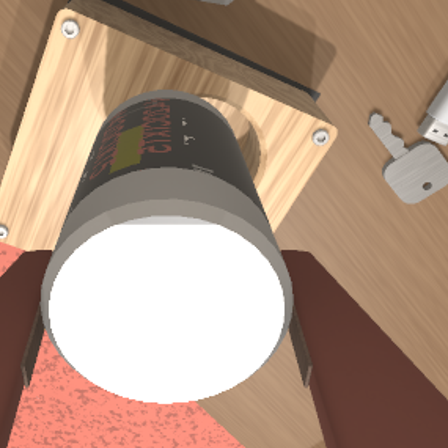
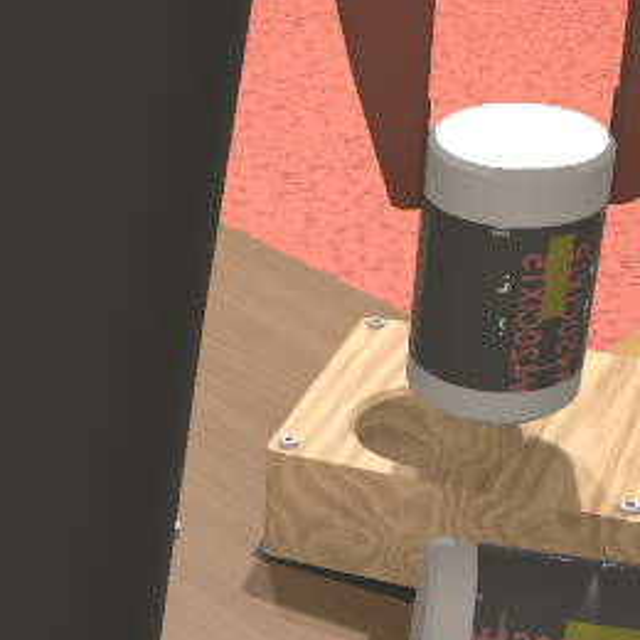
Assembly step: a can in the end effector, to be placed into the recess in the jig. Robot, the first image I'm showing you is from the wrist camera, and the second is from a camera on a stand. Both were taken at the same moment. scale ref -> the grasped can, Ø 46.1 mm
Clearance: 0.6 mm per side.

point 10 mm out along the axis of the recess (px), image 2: [441, 395]
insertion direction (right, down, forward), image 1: [0.00, -0.46, 0.89]
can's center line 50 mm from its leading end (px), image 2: [510, 223]
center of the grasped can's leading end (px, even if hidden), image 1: [165, 158]
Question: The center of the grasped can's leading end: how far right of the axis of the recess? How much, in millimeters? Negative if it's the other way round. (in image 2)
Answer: +13.0
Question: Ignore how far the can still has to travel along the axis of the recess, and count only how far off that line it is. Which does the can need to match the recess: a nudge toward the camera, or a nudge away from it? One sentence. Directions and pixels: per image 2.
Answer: It needs a nudge away from the camera.
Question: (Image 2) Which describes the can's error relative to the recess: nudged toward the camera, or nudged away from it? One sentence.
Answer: It's nudged toward the camera.
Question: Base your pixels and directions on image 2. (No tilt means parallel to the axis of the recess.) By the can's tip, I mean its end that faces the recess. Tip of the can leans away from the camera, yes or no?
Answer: Yes
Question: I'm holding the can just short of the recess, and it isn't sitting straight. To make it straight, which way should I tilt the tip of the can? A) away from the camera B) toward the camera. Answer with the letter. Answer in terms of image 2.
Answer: B
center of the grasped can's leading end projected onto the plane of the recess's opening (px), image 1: [165, 135]
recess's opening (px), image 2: [438, 425]
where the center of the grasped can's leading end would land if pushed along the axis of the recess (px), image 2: [484, 442]
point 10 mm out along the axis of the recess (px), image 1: [198, 173]
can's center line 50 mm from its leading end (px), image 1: [166, 243]
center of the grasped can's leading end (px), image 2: [491, 384]
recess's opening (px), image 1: [196, 161]
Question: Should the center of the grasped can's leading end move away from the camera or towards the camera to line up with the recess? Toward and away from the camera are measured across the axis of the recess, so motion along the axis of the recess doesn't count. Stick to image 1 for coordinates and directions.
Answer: away
